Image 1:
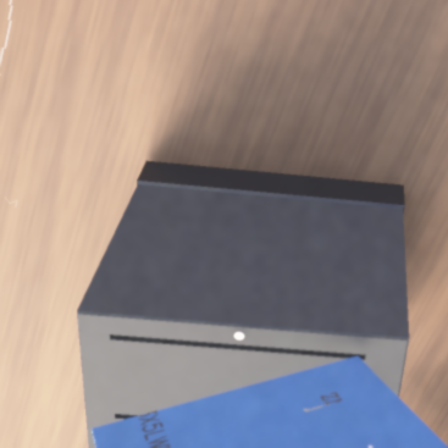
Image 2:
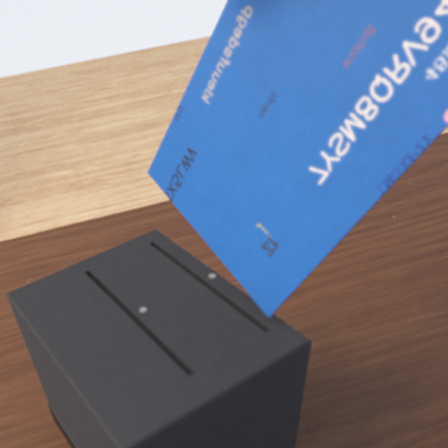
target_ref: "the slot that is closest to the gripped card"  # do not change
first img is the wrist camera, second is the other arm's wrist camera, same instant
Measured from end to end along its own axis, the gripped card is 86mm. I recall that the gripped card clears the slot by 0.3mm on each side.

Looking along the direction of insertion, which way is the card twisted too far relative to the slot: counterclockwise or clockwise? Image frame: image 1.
counterclockwise
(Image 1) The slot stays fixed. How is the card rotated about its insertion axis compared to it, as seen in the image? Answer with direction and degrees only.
counterclockwise 6 degrees
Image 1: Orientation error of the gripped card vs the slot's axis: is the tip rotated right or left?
Left
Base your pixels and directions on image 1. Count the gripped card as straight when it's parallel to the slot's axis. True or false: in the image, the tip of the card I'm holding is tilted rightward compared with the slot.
False
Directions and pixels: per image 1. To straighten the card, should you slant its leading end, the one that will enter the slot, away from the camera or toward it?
toward
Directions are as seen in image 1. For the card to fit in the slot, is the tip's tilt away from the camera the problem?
Yes
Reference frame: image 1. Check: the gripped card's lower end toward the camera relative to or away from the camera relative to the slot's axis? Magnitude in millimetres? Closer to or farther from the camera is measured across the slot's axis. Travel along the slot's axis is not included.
Toward, 1.0 mm
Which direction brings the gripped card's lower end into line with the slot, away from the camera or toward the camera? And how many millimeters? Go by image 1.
Away, 1.0 mm
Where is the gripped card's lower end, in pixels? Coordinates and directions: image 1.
[233, 391]
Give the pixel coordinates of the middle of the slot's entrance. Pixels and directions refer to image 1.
[239, 347]
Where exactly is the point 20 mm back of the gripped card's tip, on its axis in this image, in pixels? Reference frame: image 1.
[262, 439]
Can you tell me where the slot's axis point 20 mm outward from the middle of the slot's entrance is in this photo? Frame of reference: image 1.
[224, 419]
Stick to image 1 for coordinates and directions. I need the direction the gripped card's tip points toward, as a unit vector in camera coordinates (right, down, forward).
[-0.43, -0.18, 0.89]
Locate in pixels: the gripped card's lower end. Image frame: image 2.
[205, 240]
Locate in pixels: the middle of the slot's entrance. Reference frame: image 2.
[202, 281]
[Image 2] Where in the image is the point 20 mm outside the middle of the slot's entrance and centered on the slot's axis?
[199, 219]
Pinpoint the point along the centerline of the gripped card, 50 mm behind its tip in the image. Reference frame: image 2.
[325, 56]
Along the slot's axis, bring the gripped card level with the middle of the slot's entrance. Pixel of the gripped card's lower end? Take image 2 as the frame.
[206, 281]
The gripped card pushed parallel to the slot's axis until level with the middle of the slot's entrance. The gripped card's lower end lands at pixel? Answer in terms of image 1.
[243, 344]
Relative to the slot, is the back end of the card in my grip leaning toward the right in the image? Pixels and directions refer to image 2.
Yes
